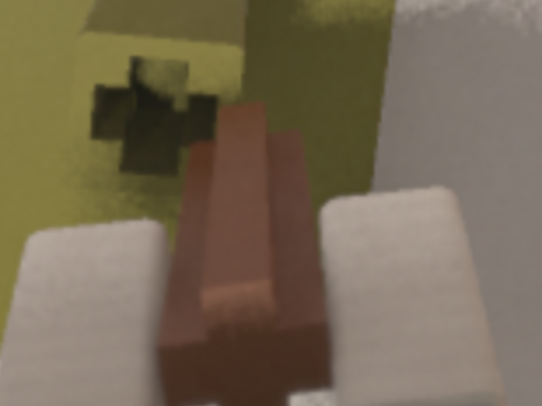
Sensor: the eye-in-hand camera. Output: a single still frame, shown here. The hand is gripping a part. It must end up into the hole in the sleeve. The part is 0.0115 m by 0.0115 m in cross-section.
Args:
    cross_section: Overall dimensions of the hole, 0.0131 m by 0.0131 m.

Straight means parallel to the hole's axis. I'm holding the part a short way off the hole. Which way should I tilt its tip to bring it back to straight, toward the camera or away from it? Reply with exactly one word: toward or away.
toward
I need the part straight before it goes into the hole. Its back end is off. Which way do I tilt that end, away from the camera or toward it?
Away from the camera.
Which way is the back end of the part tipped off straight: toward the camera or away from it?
The back end is tipped toward the camera.
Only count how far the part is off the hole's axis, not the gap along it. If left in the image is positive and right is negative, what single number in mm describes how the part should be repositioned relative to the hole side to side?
+10 mm
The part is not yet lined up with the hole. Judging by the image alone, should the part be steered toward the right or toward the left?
Toward the left
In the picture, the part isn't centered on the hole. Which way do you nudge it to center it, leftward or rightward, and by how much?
Leftward, 10 mm
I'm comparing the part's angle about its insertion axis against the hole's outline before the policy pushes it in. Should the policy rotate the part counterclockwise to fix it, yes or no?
No.
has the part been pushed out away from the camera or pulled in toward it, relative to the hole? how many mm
pushed out away from the camera, 2 mm
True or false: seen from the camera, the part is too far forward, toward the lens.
False
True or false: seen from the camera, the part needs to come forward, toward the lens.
True
